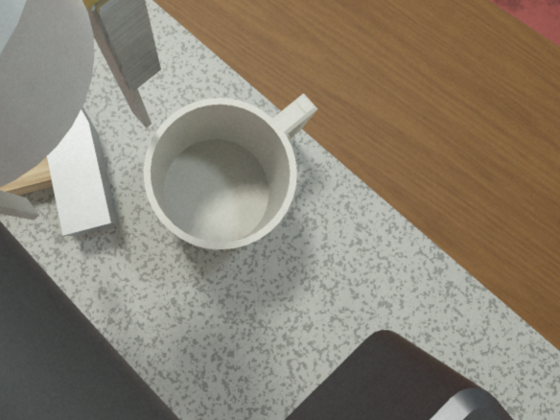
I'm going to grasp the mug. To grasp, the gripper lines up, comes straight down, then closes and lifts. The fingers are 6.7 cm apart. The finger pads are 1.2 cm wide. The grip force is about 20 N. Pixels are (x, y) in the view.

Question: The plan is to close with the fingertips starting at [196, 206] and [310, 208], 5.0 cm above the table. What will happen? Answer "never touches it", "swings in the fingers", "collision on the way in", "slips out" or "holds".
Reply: holds
